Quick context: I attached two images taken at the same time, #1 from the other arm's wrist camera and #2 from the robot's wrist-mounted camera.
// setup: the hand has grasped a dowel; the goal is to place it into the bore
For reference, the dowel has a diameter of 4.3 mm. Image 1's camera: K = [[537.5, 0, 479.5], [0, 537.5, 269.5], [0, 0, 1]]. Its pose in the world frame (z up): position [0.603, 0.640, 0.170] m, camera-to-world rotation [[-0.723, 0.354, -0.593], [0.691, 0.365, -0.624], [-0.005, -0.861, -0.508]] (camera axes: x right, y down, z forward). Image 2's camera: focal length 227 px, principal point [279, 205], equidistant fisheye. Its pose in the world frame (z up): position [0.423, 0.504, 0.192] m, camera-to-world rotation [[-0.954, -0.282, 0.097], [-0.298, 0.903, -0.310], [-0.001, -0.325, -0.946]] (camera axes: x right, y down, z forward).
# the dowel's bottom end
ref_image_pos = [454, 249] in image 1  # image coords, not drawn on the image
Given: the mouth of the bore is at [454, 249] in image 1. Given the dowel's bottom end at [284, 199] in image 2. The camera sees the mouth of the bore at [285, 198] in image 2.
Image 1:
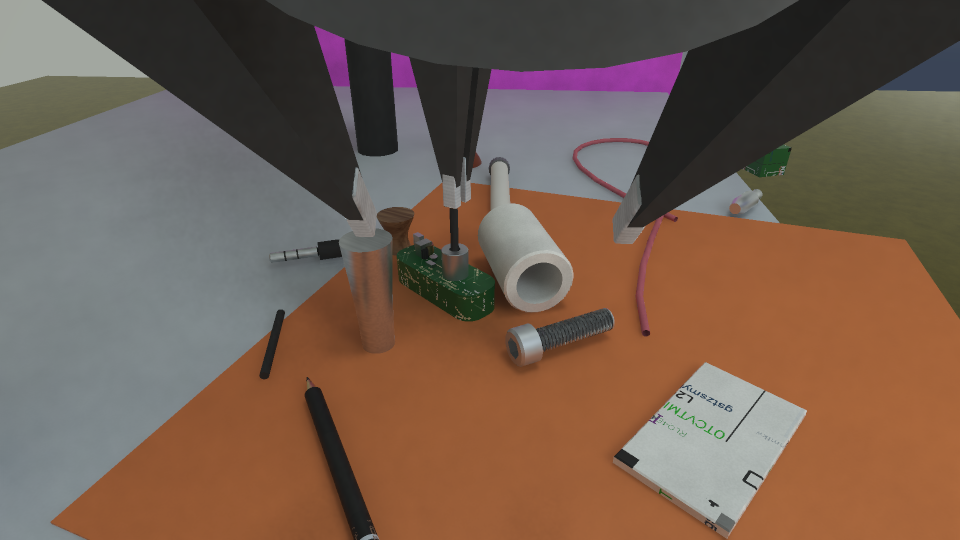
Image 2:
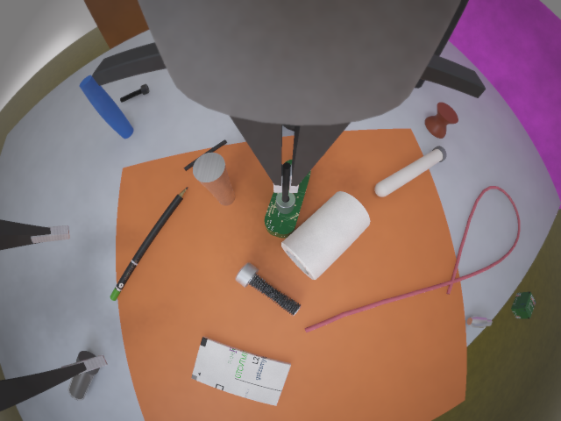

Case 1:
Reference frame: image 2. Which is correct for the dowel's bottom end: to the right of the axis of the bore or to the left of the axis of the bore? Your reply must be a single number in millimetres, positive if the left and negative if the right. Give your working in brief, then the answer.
Leading end at [284, 199], bore at [285, 198]
Gap along the axis ≈ 0.1 mm
Pushed straight in, it lands at [284, 199]
Its miss has a component of 0.7 px to the left
Scale that way ≈ 1.33 px/mm
Offset = 0.7 / 1.33 = 0.5 mm
=> 0.5
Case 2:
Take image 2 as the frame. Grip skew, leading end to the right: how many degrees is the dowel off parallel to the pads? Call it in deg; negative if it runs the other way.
0
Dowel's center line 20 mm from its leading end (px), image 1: [453, 215]
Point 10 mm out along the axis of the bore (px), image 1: [454, 232]
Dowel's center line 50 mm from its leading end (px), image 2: [286, 167]
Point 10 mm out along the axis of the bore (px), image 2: [286, 193]
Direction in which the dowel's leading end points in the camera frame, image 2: [0.00, 0.32, 0.95]
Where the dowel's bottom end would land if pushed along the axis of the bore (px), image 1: [454, 249]
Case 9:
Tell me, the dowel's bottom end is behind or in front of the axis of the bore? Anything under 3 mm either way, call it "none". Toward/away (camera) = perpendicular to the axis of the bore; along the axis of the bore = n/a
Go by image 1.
none
